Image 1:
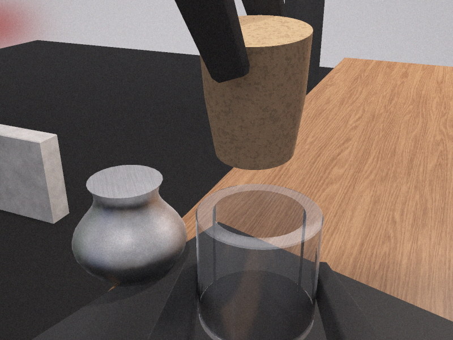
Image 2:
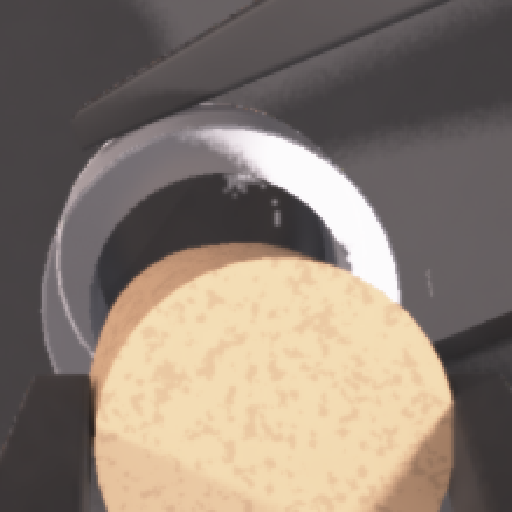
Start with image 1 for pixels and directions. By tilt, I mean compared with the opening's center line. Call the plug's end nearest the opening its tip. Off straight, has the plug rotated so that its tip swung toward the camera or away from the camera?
Away from the camera

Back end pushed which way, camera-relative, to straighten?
Away from the camera.

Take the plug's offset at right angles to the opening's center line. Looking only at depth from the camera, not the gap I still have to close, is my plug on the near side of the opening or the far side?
It's on the far side.

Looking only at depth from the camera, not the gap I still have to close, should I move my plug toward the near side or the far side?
Toward the near side.

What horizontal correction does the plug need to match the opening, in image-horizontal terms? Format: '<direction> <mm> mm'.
right 2 mm

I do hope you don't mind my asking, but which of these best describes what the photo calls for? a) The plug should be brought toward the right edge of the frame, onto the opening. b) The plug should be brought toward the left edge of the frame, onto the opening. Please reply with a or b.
a
